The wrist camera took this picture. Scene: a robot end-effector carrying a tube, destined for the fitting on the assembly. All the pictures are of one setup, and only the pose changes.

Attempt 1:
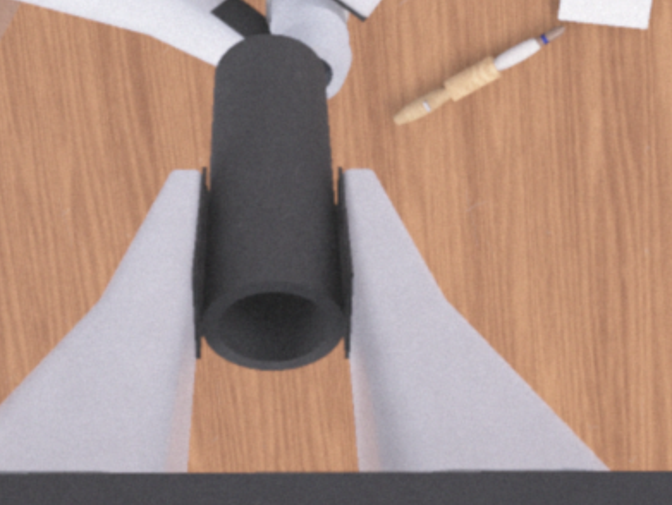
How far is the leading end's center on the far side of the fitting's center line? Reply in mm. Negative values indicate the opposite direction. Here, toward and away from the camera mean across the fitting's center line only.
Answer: -0.7
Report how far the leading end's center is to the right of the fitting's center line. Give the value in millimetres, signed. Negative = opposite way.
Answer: -7.2
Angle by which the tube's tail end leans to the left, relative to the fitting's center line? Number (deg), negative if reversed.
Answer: -0.1
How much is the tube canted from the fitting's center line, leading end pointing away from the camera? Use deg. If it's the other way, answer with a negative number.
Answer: -10.2
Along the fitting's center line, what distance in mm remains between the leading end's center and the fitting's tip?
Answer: 1.8 mm

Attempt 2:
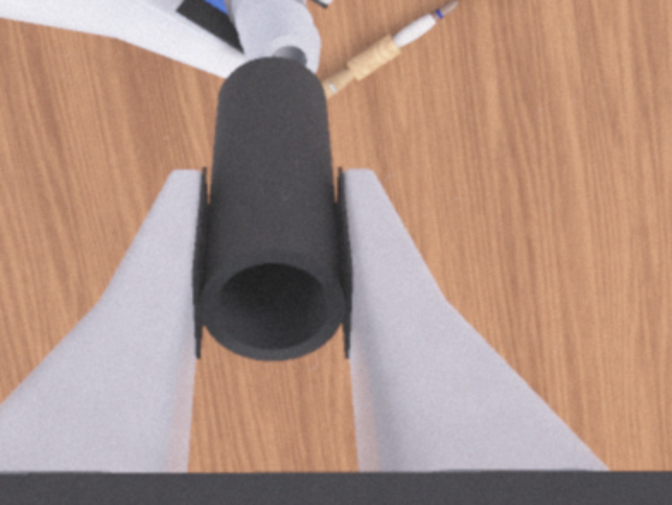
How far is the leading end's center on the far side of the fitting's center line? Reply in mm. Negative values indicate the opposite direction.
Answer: 1.3
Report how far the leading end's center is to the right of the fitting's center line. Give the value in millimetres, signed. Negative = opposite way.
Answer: -4.9
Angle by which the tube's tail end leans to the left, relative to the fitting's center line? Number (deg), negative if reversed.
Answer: 8.3
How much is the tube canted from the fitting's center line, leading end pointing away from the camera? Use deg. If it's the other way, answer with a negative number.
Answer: 2.8
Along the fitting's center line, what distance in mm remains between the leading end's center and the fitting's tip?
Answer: 9.4 mm

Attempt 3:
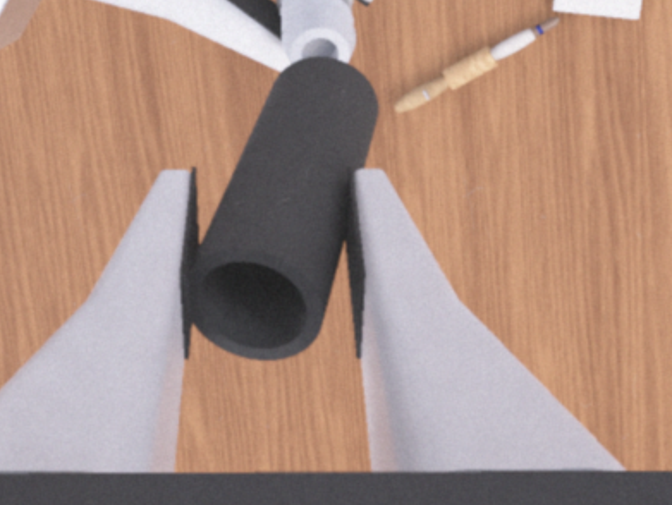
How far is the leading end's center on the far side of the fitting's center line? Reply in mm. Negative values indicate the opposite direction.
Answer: 0.0
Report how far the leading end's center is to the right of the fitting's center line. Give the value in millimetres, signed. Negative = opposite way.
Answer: 0.0
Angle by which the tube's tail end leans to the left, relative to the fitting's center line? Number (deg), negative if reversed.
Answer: 12.8
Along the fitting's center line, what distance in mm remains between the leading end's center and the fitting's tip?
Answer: 18.4 mm

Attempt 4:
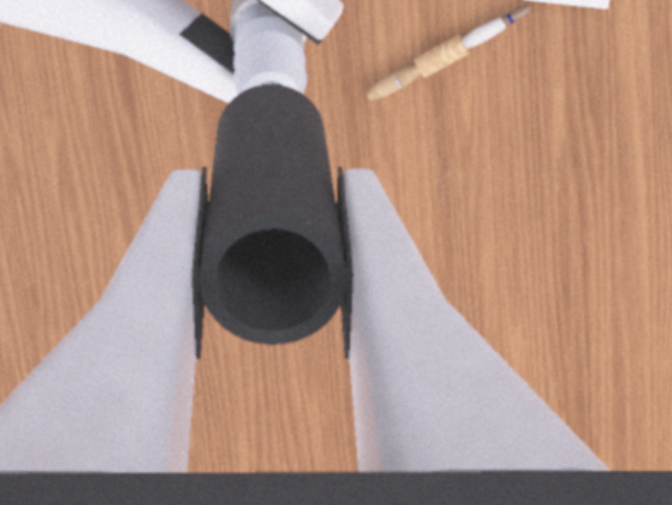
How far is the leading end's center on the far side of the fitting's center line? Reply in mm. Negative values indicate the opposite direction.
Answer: -2.9
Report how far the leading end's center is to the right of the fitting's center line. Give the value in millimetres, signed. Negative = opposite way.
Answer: -0.1
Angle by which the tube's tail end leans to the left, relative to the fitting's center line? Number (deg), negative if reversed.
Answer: 0.2
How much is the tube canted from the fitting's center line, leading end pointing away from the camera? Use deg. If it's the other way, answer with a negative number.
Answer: 13.7
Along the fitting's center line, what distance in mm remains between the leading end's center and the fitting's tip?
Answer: 16.8 mm
